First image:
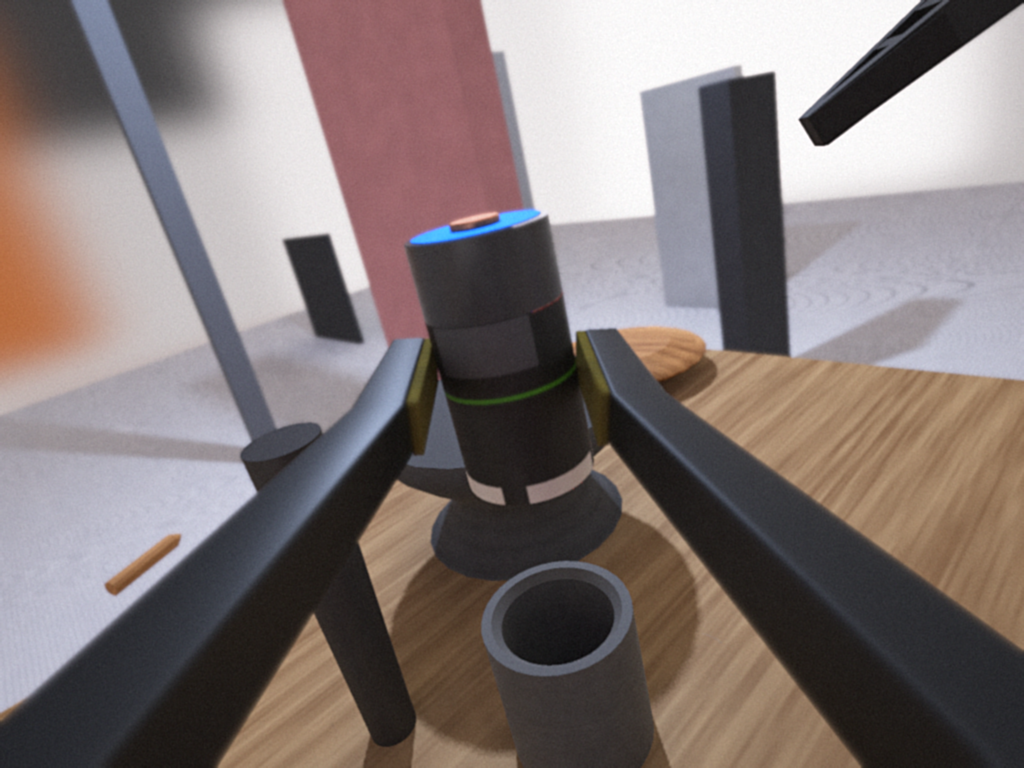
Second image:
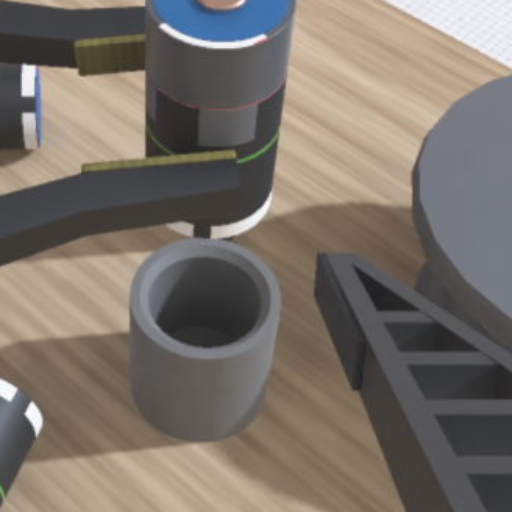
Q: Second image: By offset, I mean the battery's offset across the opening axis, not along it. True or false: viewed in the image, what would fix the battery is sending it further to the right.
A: True
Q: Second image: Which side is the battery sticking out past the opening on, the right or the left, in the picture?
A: left
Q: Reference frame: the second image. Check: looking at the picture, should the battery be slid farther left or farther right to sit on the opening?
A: Farther right
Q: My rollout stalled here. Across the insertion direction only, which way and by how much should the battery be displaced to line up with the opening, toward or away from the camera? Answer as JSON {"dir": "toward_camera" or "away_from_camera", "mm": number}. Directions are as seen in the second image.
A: {"dir": "away_from_camera", "mm": 2}
